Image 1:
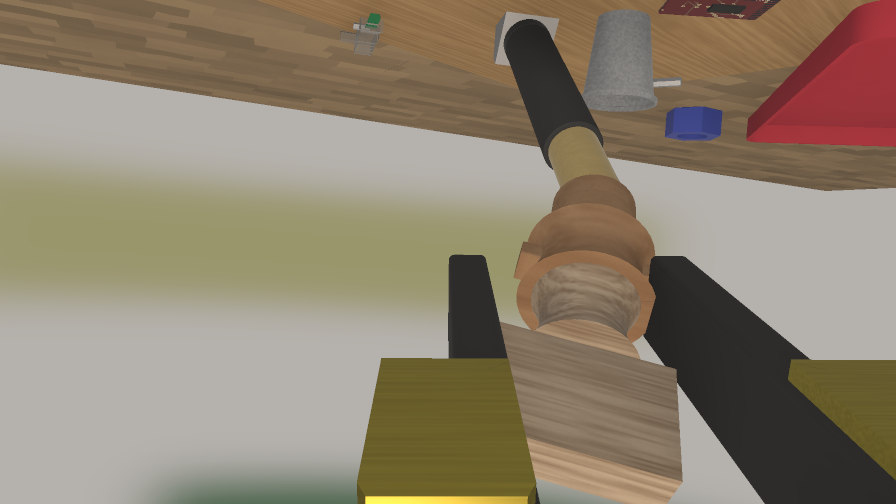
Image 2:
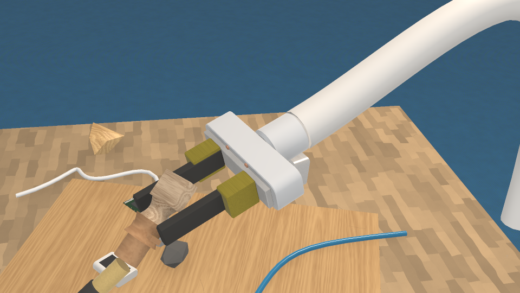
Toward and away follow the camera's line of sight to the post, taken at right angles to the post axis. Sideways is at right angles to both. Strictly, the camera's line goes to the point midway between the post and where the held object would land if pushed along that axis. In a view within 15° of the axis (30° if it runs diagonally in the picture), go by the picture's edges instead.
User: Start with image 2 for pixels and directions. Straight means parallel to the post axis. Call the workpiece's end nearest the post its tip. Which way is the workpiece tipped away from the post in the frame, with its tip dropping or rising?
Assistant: dropping

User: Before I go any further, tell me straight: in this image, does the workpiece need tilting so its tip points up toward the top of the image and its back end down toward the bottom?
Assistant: Yes

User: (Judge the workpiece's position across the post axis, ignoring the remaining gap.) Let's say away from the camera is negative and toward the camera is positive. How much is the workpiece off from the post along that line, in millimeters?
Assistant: -0.9 mm

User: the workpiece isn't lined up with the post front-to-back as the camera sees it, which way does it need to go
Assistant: forward, toward the camera

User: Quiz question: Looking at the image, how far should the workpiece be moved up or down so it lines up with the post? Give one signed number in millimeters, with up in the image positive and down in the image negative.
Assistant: -1.5 mm

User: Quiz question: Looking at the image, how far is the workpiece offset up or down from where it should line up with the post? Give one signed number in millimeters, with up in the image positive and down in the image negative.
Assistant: +1.5 mm

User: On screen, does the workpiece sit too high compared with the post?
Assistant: Yes

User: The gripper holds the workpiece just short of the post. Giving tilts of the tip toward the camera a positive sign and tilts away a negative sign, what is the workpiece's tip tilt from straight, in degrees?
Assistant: +12.4°

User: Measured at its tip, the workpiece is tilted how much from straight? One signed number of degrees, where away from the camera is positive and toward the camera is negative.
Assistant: -12.4°

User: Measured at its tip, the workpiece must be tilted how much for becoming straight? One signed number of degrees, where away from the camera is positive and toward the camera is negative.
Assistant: +12.4°
